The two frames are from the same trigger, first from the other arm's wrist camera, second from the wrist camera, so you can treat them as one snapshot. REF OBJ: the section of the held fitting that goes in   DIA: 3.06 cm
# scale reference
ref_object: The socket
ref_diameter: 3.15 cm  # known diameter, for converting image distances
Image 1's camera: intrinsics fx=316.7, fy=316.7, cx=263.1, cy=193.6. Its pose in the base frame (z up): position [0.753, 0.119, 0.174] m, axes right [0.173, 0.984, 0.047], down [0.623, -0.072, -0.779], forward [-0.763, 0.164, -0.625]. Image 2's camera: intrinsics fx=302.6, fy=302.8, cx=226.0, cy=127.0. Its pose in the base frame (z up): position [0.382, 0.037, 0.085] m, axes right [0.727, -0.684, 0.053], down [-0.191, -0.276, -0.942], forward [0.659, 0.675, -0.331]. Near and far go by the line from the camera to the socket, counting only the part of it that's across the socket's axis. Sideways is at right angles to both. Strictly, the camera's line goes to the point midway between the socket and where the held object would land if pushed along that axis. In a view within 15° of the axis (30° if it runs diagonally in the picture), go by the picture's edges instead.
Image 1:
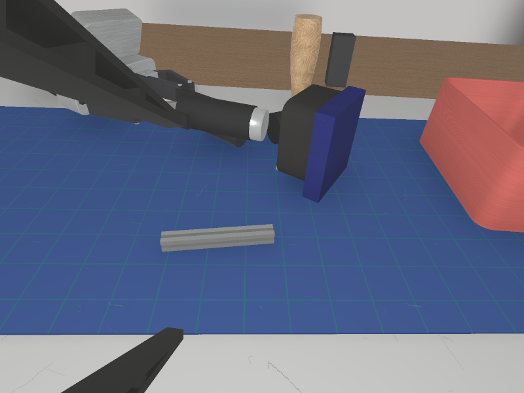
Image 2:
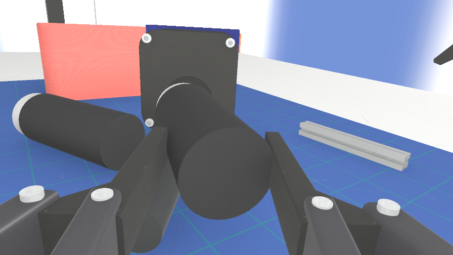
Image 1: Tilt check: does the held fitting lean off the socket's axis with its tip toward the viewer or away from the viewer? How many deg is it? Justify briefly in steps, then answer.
Tip at (265, 125)
50 mm back along its center line: (216, 116)
If it were straight, that would be at (223, 111)
The difference has a component of 7.7 px toward the viewer
At about 0.59 px/mm, that's 7.7 / 0.59 = 13.1 mm
Its tail end leans asin(13.1 / 50) = 15° that way, so its tip points away from the viewer
Final answer: away, 15°

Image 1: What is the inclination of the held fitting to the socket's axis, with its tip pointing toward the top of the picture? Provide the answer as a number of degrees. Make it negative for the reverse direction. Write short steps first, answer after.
Tip at (265, 125)
50 mm back along its center line: (216, 116)
If it were straight, that would be at (223, 111)
The difference has a component of 6.6 px toward the bottom of the picture
At about 1.02 px/mm, that's 6.6 / 1.02 = 6.5 mm
Its tail end leans asin(6.5 / 50) = 7° that way, so its tip points toward the top of the picture
Final answer: 7

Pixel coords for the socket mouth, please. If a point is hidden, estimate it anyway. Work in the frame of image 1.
(294, 139)

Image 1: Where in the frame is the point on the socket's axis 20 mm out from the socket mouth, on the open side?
(276, 132)

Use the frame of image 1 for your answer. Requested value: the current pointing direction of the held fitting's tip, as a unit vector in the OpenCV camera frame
[0.96, 0.22, -0.17]

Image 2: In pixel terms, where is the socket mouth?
(188, 100)

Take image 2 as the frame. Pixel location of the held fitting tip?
(182, 108)

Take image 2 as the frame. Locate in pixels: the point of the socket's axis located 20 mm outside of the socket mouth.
(185, 108)

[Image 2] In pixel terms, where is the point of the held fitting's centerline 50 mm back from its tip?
(203, 138)

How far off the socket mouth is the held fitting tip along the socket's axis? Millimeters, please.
32.7 mm

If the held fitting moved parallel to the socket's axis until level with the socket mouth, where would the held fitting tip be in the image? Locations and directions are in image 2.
(188, 95)

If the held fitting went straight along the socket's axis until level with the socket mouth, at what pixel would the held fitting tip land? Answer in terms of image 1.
(295, 135)

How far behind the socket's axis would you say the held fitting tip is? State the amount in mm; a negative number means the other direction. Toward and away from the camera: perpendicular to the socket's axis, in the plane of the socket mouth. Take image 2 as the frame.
-3.3

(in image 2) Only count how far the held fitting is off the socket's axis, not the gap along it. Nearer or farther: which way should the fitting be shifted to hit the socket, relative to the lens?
Farther
